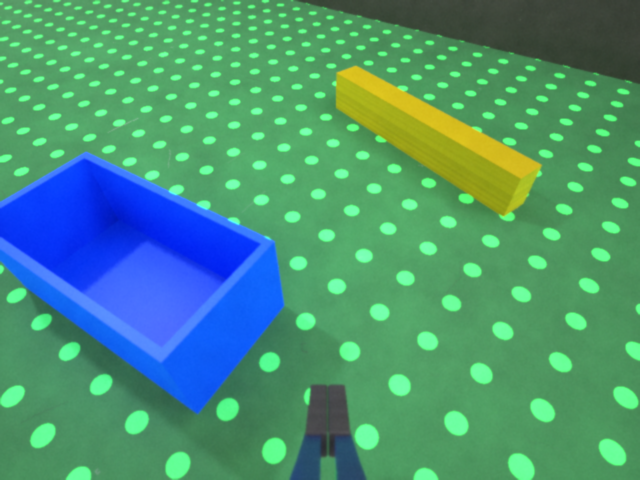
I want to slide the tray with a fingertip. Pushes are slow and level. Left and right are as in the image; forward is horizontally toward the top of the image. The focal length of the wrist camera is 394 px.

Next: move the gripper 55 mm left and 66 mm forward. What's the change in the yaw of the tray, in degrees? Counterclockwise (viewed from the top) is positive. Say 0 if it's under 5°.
13
